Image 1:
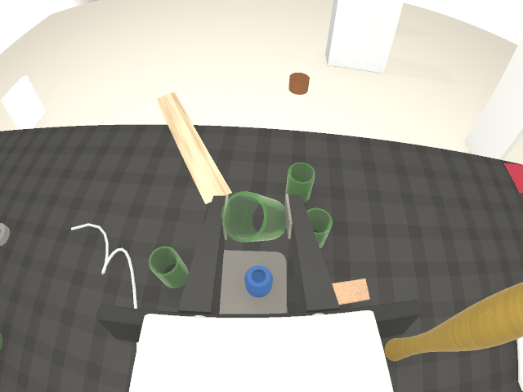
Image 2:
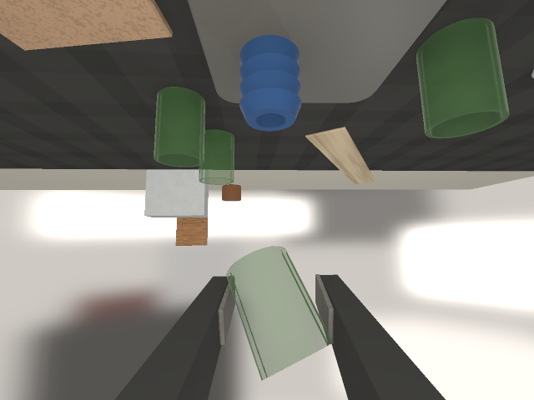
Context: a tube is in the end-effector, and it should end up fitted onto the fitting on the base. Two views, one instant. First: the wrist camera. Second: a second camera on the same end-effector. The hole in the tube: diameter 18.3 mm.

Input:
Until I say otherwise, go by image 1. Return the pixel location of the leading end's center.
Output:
(268, 219)

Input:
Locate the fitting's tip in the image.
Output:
(258, 276)

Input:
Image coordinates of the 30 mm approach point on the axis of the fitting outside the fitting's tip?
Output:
(258, 258)

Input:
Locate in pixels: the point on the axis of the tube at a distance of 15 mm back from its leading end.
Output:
(257, 218)

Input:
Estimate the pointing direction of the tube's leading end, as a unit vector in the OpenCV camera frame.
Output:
[0.37, 0.12, 0.92]

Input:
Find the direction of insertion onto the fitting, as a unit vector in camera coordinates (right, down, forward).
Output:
[-0.01, 0.57, 0.82]

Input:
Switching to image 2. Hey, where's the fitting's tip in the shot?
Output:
(270, 120)

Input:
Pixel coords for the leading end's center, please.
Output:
(257, 263)

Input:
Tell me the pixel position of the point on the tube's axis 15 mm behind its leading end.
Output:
(275, 308)

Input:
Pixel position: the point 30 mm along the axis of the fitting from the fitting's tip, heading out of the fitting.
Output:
(272, 225)

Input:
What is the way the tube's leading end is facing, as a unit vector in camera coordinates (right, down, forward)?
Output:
[-0.39, -0.74, 0.54]

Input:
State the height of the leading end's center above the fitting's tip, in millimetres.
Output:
41.7

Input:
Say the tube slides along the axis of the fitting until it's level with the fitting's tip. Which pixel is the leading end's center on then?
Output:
(255, 142)

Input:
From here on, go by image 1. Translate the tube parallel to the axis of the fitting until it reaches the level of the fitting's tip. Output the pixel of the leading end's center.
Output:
(266, 251)

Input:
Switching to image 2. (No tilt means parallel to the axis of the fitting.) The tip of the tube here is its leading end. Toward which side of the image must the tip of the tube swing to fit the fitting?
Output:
Right

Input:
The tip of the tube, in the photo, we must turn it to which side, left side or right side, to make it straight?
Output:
right

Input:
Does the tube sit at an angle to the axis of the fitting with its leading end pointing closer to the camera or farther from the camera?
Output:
farther

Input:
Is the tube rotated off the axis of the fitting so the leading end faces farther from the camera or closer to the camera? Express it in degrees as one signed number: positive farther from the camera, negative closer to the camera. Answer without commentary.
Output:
28

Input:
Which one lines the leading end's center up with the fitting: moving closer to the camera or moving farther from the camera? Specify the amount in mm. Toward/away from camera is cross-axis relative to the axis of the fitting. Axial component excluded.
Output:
16.6 mm closer

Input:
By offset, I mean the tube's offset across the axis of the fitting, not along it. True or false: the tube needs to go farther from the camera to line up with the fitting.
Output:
False

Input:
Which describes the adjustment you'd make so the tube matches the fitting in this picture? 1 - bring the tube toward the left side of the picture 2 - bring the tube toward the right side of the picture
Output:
2
